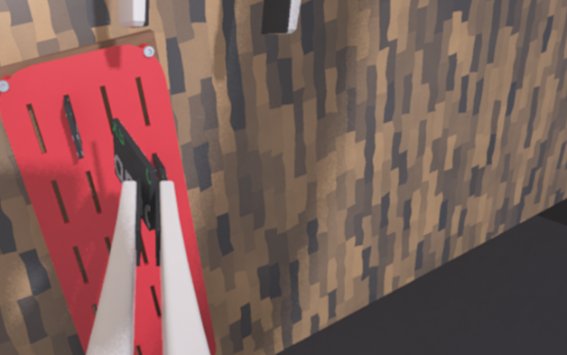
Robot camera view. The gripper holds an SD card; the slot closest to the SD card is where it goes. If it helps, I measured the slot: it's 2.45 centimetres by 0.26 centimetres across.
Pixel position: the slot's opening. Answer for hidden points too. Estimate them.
(108, 111)
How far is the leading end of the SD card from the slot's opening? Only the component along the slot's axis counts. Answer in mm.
43 mm
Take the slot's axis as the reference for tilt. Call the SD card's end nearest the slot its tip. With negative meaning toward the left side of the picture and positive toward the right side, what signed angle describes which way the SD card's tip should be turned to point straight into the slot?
+8°
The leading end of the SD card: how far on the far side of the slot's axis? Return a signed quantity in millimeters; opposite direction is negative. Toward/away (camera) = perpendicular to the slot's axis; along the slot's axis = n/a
1
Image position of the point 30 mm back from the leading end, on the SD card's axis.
(149, 198)
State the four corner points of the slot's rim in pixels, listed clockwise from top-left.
(99, 86), (104, 85), (117, 134), (111, 136)
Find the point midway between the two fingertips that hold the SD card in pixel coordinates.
(148, 196)
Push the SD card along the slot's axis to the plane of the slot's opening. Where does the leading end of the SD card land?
(104, 114)
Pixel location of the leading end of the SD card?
(115, 146)
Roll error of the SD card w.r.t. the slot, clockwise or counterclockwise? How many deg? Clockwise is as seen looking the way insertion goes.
Clockwise, 7 degrees
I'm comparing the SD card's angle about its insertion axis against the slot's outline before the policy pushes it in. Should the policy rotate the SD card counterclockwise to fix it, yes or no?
Yes.
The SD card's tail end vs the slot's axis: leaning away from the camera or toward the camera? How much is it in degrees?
Away, 17 degrees
